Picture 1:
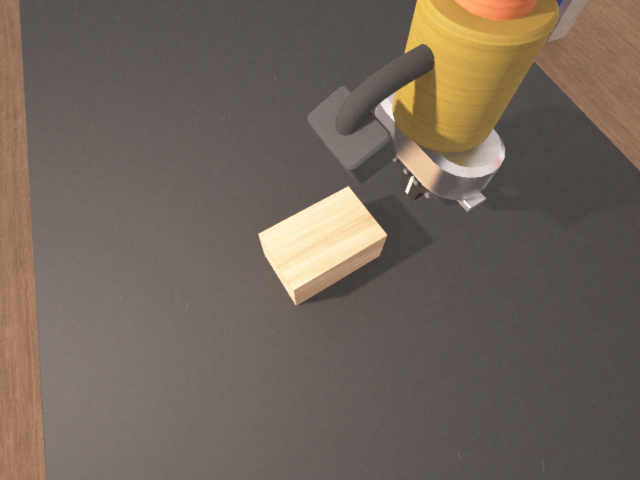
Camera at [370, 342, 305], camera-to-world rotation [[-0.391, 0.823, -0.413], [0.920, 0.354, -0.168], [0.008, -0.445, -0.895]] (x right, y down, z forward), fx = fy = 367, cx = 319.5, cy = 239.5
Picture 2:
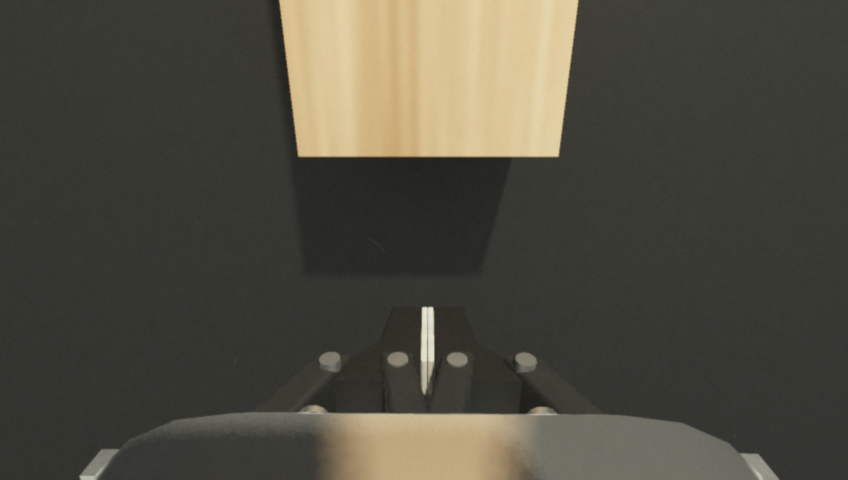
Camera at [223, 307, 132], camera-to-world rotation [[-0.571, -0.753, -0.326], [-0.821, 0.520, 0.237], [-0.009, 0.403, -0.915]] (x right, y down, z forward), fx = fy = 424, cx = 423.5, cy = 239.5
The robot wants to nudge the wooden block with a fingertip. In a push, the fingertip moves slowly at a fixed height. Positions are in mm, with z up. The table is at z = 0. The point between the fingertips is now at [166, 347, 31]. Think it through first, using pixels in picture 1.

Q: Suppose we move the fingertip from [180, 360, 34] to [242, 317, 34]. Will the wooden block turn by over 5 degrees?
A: Center of mass: [322, 245]
Path: [422, 205] to [350, 247]
Looking along the push, its line passes 19 mm left of the center of mass.
Pushing on the left turns it clockwise.
Answer: Yes.
